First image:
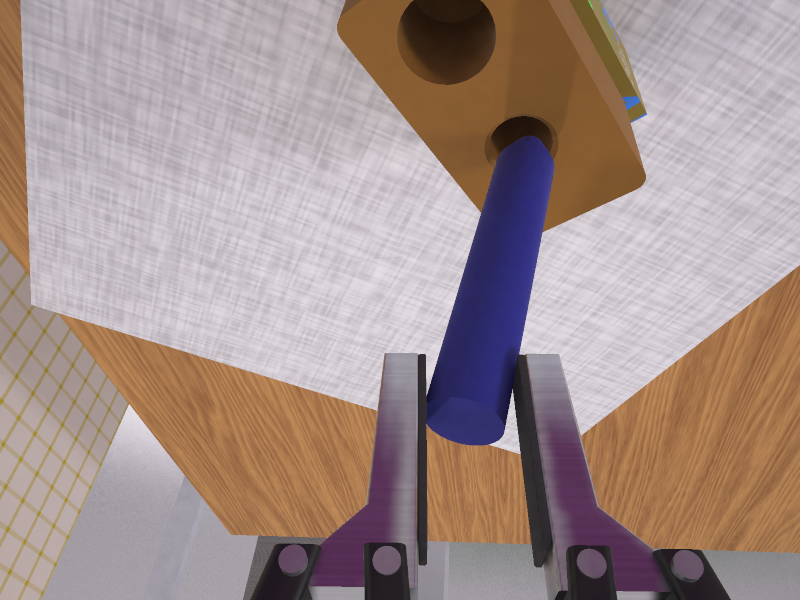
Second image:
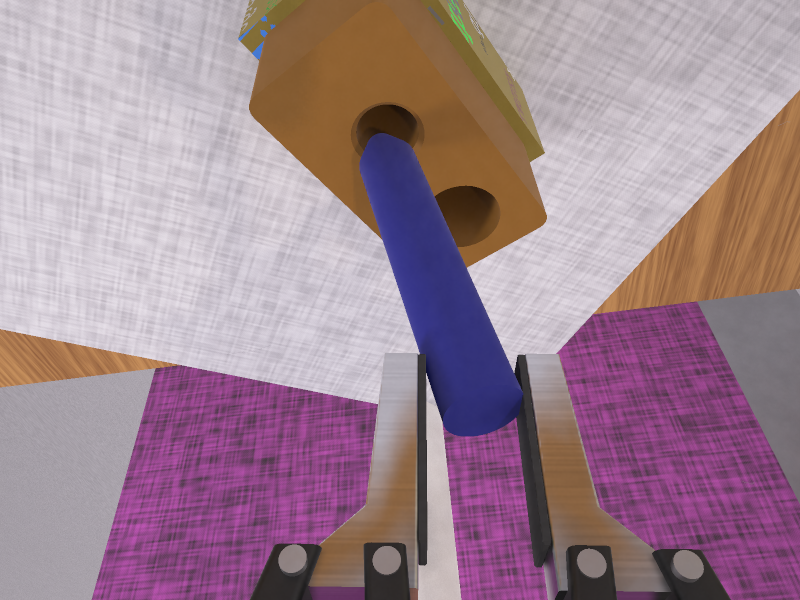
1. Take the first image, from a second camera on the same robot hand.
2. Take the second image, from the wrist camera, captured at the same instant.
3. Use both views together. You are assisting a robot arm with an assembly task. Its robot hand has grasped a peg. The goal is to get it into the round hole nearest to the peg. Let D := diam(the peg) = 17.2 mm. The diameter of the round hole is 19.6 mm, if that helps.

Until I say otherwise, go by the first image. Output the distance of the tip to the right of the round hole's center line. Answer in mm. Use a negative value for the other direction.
2.6
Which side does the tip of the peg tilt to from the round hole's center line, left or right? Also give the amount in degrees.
10.4° right
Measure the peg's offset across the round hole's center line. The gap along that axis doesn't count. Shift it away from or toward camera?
Away
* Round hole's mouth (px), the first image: (521,146)
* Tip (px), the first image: (529,147)
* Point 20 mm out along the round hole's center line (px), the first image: (523,185)
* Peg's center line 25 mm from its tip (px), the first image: (517,197)
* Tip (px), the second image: (380,145)
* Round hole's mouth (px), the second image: (387,135)
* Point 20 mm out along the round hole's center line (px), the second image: (390,173)
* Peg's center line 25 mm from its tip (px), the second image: (398,192)
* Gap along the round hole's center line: 2.7 mm
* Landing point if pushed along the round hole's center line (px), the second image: (380,140)
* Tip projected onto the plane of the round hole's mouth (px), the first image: (529,142)
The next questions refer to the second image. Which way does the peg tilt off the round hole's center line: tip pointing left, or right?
Left
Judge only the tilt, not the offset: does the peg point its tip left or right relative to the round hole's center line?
Left
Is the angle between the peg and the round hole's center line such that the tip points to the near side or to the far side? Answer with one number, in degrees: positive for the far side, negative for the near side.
0.5
